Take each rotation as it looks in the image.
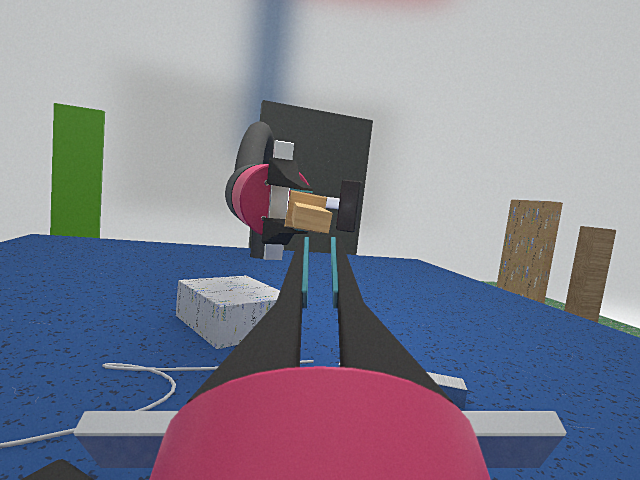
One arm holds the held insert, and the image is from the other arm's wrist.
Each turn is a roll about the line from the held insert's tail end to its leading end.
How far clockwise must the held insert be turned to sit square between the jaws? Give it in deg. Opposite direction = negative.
-5
